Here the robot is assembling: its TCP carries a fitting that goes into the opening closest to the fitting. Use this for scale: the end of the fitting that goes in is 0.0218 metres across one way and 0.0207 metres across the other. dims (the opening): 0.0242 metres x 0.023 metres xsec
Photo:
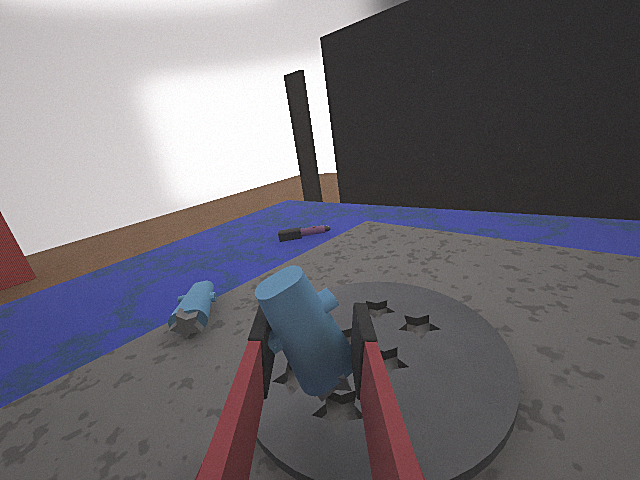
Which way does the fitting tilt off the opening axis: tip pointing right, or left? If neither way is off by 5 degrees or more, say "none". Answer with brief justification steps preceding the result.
Tip at [333, 377]
50 mm back along its center line: [287, 297]
If it were straight, that would be at [316, 276]
The difference has a component of 30.7 px left
At about 2.74 px/mm, that's 30.7 / 2.74 = 11.2 mm
Its back end leans asin(11.2 / 50) = 13° that way, so its tip points right
Answer: right
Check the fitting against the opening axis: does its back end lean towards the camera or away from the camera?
towards
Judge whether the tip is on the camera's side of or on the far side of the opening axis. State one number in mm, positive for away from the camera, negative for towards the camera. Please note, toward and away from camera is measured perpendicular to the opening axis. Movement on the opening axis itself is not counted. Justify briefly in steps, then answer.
Tip at [333, 377], opening at [339, 408]
Gap along the axis ≈ 16.2 mm
Pushed straight in, it lands at [337, 404]
Its miss has a component of 4.4 px away from the camera
Scale that way ≈ 1.95 px/mm
Offset = 4.4 / 1.95 = 2.3 mm
Answer: 2.3
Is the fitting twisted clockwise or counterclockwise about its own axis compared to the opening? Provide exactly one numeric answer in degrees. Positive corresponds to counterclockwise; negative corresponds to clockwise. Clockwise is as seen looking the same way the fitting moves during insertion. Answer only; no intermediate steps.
-21
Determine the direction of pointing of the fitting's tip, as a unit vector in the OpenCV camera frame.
[0.34, 0.80, 0.50]
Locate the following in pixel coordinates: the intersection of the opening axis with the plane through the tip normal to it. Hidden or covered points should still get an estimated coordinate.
[334, 381]
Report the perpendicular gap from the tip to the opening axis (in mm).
2.3
